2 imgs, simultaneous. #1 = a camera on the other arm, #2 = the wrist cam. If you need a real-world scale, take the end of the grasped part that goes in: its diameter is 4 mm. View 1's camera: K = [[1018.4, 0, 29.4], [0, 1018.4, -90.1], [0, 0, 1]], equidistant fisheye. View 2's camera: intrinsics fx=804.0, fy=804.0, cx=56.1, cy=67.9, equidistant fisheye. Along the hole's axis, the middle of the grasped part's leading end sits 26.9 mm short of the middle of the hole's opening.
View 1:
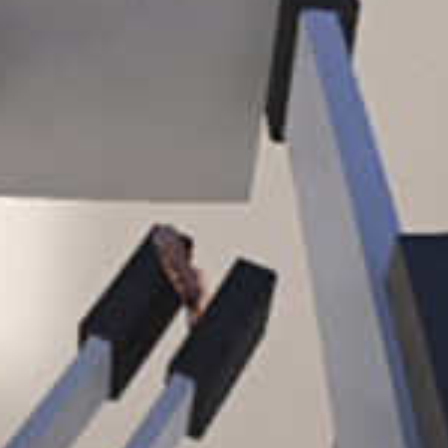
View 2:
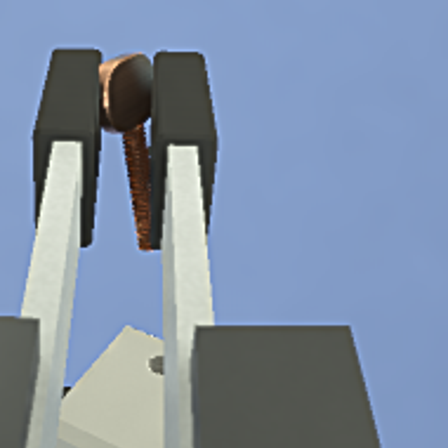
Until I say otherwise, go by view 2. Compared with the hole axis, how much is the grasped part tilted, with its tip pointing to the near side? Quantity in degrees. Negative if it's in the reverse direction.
+15
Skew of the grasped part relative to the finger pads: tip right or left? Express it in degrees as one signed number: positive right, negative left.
+11
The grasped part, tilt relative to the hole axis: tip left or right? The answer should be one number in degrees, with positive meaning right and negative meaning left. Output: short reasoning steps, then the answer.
Tip at (150, 246)
30 mm back along its center line: (122, 62)
If it were straight, that would be at (161, 77)
The difference has a component of 41.8 px left
At about 6.91 px/mm, that's 41.8 / 6.91 = 6.0 mm
Its rear end leans asin(6.0 / 30) = 12° that way, so its tip points right
So: +12
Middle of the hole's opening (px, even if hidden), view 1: (153, 95)
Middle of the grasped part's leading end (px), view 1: (165, 234)
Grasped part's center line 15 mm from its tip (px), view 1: (185, 281)
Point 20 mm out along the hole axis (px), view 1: (146, 195)
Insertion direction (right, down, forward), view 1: [-0.03, -0.87, -0.50]
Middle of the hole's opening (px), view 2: (161, 364)
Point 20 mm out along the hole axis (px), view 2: (170, 280)
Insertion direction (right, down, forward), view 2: [0.01, 0.90, 0.43]
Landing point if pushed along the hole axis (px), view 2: (141, 363)
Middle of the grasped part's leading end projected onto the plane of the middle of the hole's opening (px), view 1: (176, 103)
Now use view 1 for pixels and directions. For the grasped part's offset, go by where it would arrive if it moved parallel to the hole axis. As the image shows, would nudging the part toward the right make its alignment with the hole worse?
Yes
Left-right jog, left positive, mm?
3.3 mm
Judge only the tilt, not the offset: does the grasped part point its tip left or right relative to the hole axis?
Left
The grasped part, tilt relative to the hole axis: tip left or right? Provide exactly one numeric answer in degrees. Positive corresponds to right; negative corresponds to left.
-16
